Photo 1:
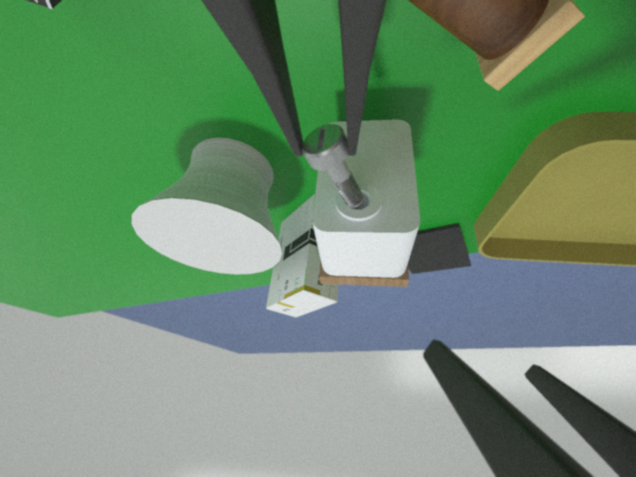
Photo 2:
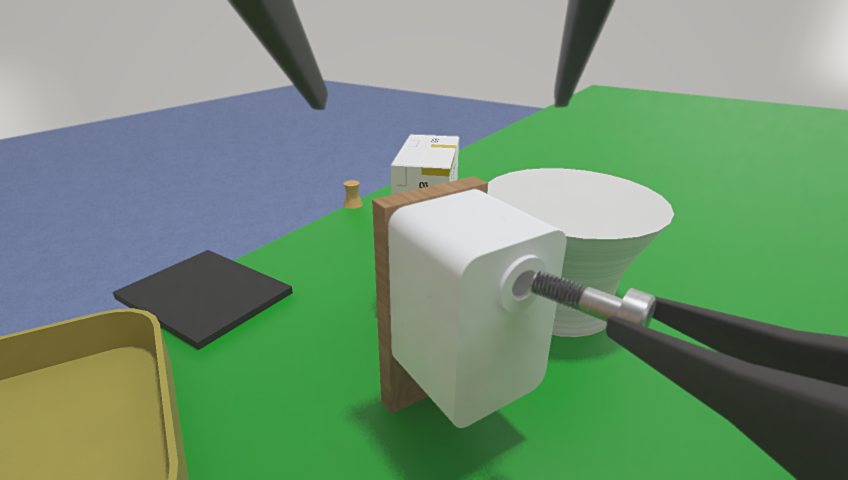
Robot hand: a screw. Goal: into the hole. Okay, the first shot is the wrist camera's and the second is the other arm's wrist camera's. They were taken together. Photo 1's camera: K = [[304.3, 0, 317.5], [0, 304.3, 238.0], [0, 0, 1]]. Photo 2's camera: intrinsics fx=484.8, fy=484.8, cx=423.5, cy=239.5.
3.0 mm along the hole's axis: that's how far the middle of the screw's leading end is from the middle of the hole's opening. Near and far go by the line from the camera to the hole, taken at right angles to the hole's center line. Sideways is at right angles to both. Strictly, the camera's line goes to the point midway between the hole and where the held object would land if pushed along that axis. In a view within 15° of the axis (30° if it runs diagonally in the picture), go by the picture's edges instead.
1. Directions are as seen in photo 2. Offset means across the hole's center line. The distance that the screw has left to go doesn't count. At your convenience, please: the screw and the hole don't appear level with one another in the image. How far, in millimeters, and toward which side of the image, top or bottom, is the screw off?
Toward the top, 3.0 mm
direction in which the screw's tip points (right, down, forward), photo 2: [-0.79, -0.30, 0.54]
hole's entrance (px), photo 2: [524, 285]
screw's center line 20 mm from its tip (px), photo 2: [599, 304]
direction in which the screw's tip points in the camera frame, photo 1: [0.42, 0.51, 0.75]
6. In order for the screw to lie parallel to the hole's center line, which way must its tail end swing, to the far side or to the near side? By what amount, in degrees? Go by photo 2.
near side, 15 deg
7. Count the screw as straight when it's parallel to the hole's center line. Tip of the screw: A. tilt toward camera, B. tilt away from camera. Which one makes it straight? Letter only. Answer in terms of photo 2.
B
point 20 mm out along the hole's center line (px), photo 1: [358, 165]
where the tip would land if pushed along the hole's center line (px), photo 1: [354, 204]
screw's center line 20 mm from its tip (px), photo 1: [336, 166]
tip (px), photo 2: [535, 281]
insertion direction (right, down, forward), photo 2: [-0.55, -0.38, 0.74]
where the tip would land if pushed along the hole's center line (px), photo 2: [528, 276]
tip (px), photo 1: [354, 200]
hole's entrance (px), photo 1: [358, 199]
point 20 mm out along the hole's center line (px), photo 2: [573, 317]
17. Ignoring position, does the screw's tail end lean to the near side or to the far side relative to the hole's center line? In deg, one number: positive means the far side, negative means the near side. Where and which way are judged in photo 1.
1
